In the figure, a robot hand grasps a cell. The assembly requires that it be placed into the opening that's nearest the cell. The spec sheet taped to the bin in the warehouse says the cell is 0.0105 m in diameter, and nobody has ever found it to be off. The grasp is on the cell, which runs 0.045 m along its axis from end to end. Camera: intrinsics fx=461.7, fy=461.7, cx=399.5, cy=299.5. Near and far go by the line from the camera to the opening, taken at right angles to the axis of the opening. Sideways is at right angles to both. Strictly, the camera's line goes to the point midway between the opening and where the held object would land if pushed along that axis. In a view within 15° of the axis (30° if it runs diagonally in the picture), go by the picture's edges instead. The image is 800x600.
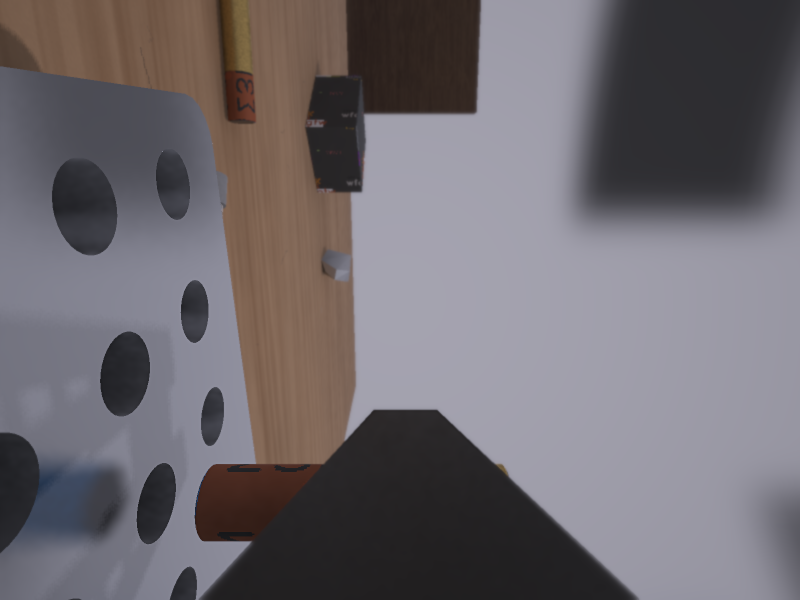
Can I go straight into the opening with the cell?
Yes. It's lined up and straight, so slide it straight in.
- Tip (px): (208, 501)
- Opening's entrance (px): (157, 502)
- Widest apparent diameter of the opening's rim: 83 px
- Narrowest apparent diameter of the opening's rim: 35 px
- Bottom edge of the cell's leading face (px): (203, 539)
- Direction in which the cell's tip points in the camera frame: [-1.00, 0.00, 0.00]
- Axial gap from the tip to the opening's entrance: 8 mm
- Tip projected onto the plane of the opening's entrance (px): (158, 501)
